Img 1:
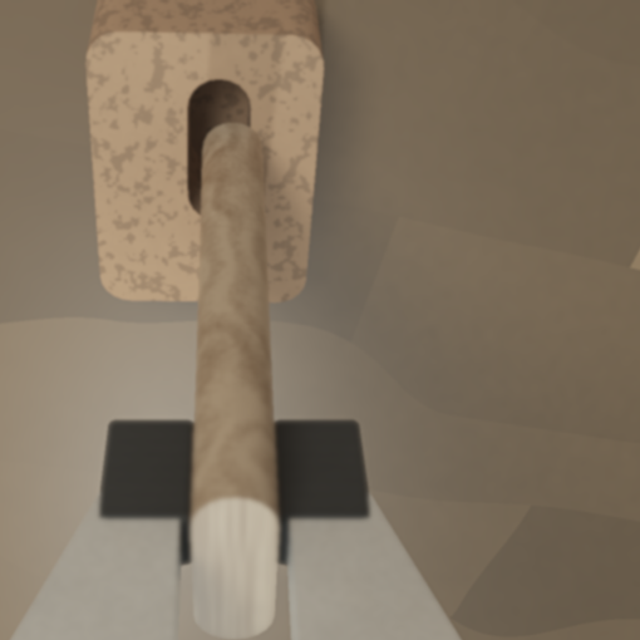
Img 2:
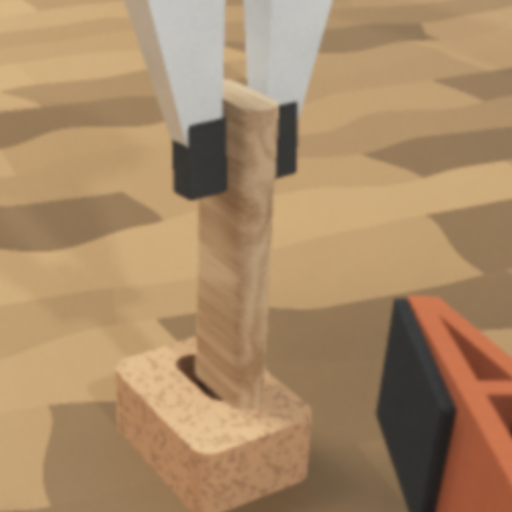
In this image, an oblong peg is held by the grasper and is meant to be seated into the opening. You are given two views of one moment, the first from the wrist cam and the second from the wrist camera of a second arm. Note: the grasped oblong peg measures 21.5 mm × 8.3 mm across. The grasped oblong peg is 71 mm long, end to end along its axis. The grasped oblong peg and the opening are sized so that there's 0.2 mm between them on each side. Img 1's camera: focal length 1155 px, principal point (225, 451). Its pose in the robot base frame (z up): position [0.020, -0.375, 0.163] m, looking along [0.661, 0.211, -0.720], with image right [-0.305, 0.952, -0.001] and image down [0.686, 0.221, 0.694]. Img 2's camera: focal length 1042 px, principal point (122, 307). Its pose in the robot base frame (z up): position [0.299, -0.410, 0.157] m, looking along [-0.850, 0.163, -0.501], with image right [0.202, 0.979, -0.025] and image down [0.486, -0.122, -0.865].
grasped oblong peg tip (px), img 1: (232, 191)
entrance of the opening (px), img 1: (218, 152)
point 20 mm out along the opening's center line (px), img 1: (217, 232)
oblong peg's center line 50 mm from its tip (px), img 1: (233, 428)
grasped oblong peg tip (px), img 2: (228, 386)
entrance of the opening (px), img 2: (207, 377)
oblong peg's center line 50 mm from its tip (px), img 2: (234, 190)
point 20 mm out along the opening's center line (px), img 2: (208, 304)
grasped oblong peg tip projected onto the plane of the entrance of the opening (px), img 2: (228, 386)
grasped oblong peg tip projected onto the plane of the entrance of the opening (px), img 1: (232, 190)
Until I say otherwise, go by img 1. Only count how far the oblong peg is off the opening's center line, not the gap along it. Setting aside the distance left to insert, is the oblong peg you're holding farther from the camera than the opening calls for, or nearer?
Farther
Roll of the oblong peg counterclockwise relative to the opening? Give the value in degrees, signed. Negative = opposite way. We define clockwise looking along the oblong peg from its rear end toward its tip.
+1
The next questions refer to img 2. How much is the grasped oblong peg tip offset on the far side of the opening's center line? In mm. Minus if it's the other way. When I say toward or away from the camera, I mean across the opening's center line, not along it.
-3.8
